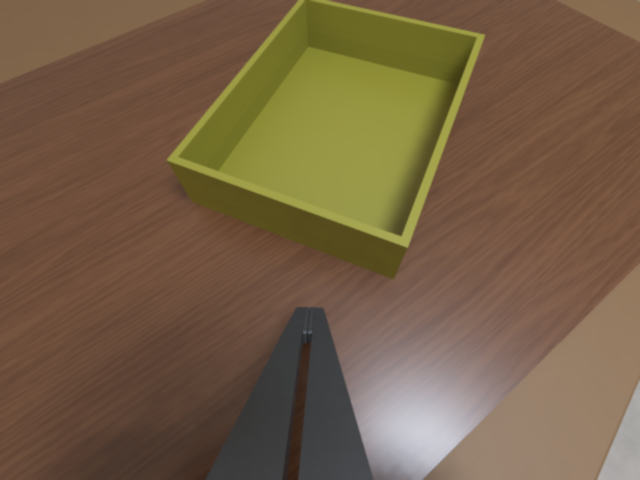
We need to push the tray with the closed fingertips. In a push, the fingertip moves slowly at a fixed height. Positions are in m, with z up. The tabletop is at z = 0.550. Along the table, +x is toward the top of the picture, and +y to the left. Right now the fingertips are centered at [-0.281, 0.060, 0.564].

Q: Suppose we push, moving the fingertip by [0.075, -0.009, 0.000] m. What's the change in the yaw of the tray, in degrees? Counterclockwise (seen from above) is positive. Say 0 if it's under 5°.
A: 0

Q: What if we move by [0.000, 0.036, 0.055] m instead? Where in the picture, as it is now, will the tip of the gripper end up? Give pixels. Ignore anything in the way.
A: [188, 262]

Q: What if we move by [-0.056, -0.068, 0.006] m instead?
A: [495, 456]
